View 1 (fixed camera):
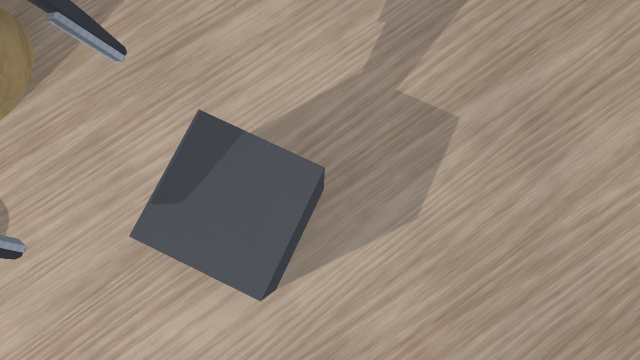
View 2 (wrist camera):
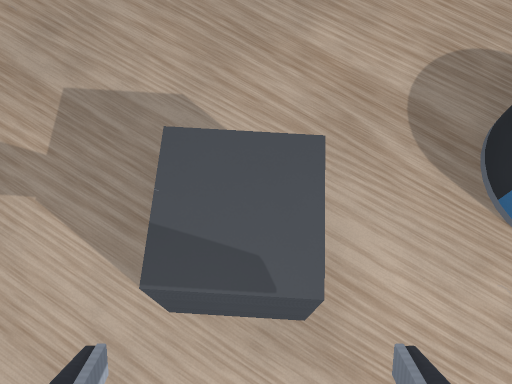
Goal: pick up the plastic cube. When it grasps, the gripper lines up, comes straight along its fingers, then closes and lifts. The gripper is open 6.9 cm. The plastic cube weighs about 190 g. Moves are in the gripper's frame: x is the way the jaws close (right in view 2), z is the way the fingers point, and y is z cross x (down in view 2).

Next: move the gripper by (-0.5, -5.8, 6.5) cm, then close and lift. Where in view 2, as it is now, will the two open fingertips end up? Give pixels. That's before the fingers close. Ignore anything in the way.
(138, 102) and (335, 103)

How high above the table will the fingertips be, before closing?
7.0 cm

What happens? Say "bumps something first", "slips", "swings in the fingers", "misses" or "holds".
misses
